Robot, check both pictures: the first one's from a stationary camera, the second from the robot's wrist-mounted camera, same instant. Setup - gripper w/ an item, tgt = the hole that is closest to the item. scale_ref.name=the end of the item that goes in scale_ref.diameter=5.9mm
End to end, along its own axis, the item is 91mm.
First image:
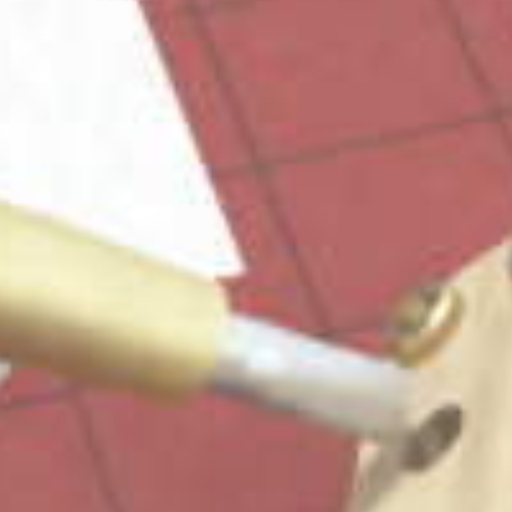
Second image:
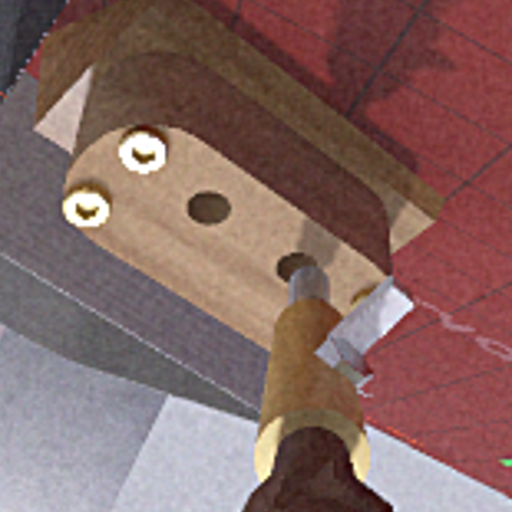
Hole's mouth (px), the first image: (433, 439)
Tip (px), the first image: (391, 406)
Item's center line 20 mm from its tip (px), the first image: (152, 330)
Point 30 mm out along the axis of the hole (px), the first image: (145, 193)
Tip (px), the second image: (309, 284)
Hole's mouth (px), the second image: (297, 268)
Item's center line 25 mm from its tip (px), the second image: (310, 360)
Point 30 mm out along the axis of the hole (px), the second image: (300, 424)
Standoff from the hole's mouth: 0.0034 m
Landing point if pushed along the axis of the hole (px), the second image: (309, 268)
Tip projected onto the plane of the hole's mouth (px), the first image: (423, 433)

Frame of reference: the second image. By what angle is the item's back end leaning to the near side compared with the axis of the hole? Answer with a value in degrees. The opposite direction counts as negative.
20

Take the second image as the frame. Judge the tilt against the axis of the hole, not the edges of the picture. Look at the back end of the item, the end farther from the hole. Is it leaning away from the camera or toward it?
Toward it

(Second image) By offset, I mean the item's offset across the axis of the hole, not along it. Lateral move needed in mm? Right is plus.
-1.8 mm

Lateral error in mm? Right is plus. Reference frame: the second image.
1.8 mm
